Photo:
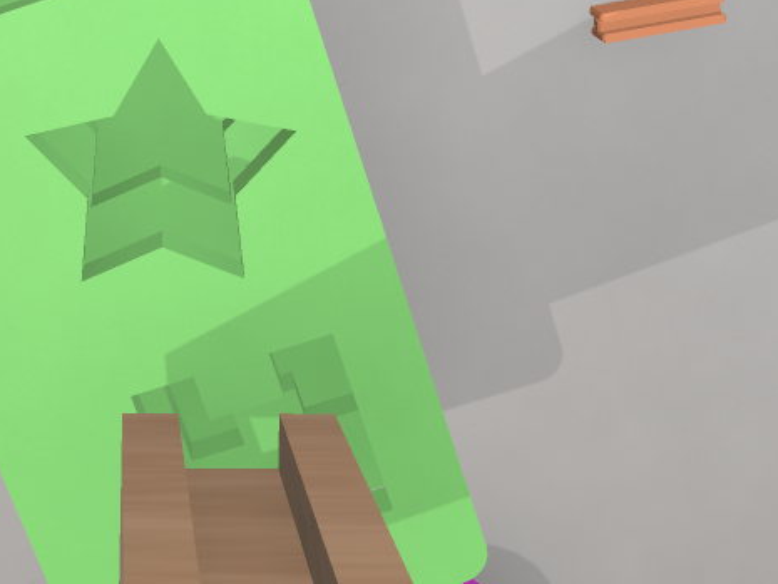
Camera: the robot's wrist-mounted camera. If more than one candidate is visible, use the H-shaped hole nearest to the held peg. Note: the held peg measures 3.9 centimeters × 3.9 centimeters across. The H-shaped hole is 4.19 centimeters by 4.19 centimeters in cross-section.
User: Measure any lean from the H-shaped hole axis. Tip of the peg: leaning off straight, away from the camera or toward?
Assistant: Away

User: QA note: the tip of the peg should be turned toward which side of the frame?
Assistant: Right

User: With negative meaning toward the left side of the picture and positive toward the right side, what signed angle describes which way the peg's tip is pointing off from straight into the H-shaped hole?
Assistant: -3°

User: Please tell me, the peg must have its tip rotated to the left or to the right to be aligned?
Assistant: To the right.

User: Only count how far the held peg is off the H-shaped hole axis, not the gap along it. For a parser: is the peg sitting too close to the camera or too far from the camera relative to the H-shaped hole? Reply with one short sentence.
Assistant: It is too close to the camera.

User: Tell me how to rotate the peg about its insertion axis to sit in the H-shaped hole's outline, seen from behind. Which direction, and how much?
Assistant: Counterclockwise, 20 degrees

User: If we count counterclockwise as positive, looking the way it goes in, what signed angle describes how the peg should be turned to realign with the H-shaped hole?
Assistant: 20°

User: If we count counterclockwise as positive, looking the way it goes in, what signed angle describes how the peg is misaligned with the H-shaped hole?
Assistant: -20°

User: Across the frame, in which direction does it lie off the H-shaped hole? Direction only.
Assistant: left

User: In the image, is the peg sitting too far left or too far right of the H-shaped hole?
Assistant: Left

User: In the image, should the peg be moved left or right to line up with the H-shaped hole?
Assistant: Right
